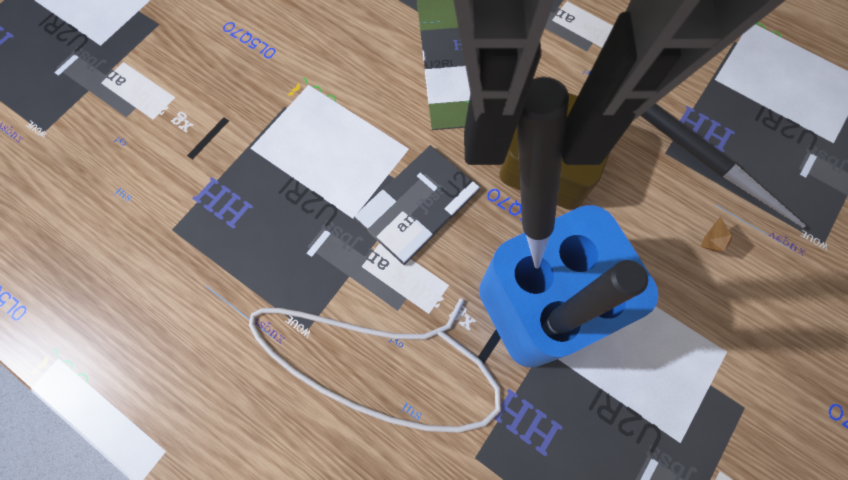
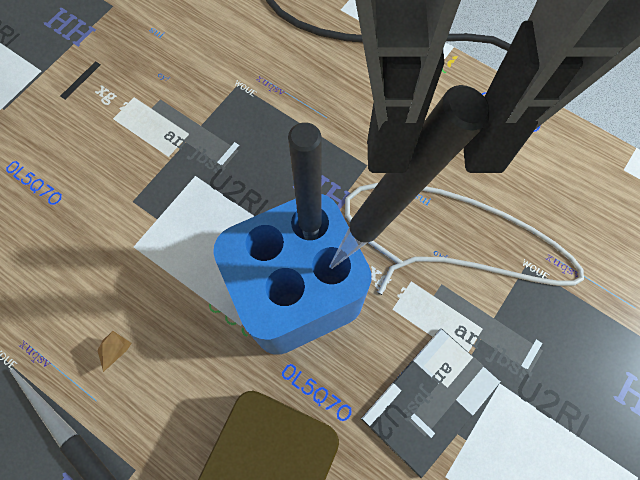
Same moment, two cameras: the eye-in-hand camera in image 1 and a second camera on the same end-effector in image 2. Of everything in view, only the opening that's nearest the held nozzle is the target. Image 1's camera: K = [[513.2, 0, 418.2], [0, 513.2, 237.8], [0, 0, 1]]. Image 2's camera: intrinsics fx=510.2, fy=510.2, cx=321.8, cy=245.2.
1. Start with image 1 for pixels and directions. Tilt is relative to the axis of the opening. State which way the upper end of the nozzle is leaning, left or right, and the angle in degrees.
Left, 12 degrees
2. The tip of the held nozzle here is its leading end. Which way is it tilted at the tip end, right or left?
right
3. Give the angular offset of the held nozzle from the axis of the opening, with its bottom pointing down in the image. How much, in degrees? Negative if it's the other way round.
1
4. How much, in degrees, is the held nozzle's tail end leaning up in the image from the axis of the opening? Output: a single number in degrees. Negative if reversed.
1
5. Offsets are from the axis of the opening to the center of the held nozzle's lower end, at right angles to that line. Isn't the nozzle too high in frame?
Yes
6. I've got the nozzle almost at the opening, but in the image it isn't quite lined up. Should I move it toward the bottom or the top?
bottom
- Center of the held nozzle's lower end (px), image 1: [537, 266]
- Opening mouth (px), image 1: [534, 274]
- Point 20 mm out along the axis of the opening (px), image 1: [545, 261]
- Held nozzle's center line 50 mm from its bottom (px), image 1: [538, 225]
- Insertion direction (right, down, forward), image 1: [0.00, 0.32, 0.95]
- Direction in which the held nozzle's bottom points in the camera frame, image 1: [0.20, 0.32, 0.92]
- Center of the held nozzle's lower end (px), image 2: [331, 266]
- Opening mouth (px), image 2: [331, 265]
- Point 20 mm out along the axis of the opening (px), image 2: [332, 251]
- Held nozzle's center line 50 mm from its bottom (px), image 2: [364, 227]
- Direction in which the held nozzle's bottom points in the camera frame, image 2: [-0.20, 0.30, 0.93]
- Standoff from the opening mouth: 5.8 mm
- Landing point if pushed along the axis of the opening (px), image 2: [331, 270]
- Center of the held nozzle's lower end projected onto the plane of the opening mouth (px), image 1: [534, 269]
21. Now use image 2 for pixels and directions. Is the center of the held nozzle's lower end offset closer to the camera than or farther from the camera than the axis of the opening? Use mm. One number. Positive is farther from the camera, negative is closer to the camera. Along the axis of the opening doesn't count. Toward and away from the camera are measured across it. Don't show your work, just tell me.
-2.1
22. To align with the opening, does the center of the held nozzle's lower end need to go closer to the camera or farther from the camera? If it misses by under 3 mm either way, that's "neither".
neither
